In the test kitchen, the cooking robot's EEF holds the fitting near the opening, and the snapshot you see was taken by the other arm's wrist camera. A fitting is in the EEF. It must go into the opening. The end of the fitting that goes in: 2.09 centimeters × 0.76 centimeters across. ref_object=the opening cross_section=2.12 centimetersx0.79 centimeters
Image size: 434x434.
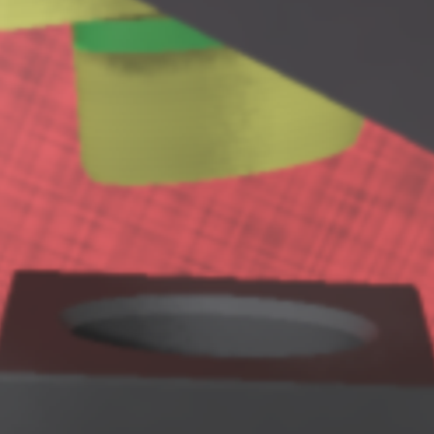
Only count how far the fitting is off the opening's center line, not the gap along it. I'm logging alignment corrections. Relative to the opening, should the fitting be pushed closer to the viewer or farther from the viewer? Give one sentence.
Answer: It should be pushed closer to the viewer.

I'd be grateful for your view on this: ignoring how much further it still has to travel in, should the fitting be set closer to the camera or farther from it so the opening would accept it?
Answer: closer

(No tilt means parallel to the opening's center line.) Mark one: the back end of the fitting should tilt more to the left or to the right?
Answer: right

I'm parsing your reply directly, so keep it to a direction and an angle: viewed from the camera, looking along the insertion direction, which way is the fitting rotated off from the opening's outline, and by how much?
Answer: counterclockwise 21°

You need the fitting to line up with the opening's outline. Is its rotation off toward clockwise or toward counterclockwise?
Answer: It's off toward counterclockwise.

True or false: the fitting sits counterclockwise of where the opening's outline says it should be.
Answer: True.
